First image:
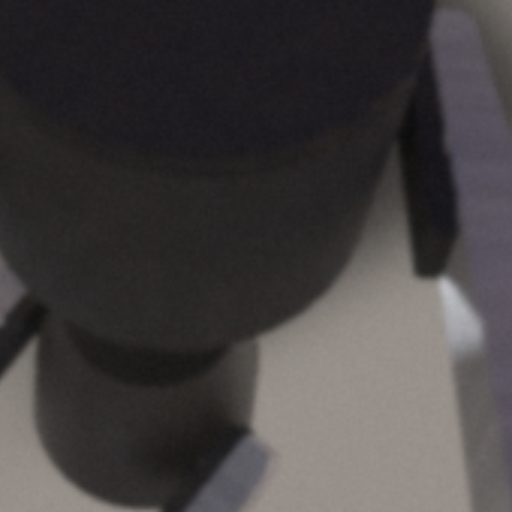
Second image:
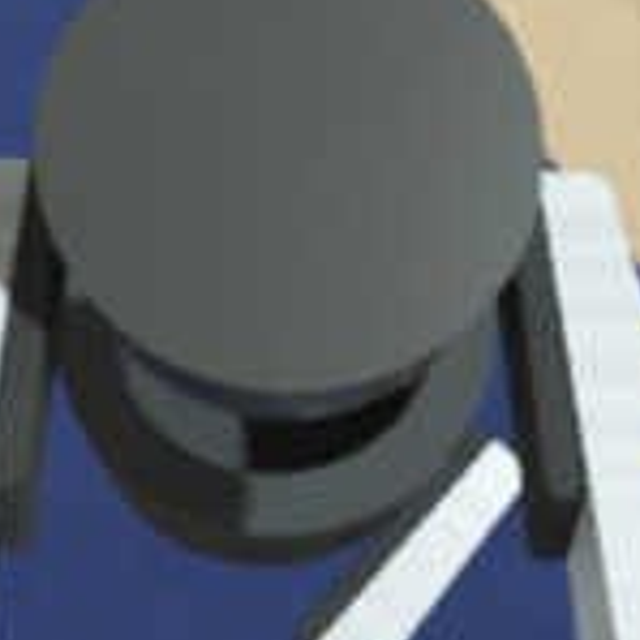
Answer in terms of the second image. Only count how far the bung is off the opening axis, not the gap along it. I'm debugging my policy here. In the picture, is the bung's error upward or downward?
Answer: Downward
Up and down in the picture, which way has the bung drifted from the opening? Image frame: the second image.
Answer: Down
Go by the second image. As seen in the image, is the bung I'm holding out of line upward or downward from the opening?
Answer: downward
